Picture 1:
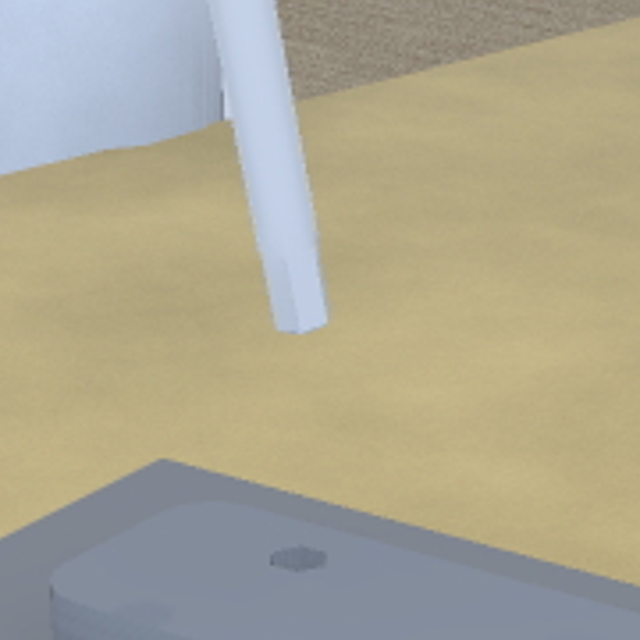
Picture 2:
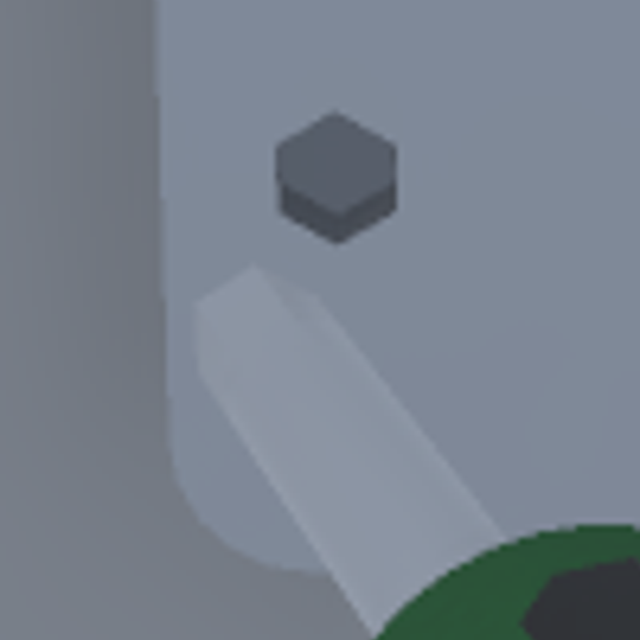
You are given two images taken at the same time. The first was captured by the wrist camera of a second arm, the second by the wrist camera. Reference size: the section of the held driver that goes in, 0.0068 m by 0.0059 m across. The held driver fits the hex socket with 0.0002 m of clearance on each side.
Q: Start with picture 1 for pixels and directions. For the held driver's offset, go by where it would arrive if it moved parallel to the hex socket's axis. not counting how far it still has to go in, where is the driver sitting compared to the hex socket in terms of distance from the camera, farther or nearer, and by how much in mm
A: farther, 4 mm
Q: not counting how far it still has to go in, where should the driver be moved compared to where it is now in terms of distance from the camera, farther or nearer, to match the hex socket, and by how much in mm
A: nearer, 4 mm
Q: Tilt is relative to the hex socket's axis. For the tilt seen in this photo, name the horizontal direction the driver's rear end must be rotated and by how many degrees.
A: Right, 10°
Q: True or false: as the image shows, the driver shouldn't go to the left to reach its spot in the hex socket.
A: False
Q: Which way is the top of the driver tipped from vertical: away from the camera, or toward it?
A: toward
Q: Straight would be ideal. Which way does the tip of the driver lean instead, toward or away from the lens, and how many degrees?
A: Away from the lens, 9°
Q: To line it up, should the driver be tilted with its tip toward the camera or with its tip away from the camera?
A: Tilt it 9° with its tip toward the camera.
